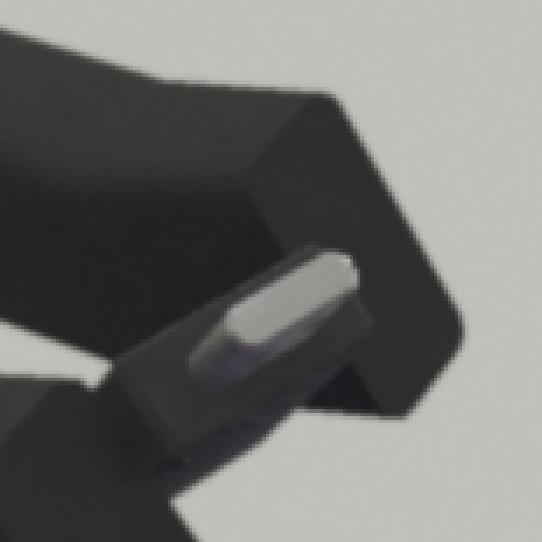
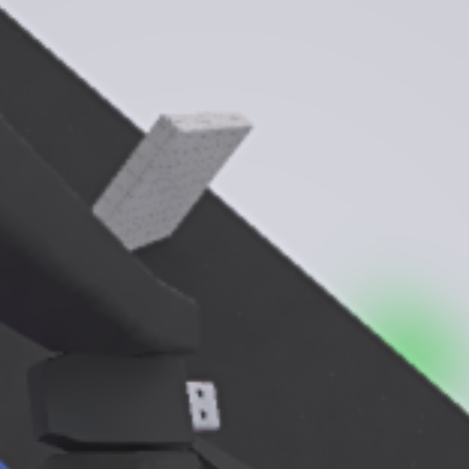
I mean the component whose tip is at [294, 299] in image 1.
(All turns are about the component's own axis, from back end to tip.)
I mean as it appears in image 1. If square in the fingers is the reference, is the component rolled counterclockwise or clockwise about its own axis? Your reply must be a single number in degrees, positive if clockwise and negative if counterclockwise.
+17

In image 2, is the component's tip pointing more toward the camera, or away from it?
away

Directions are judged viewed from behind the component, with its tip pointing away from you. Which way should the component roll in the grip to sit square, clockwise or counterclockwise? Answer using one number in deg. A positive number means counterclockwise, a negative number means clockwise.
-17

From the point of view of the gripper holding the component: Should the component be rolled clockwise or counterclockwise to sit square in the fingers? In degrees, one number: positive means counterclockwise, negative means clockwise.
-17
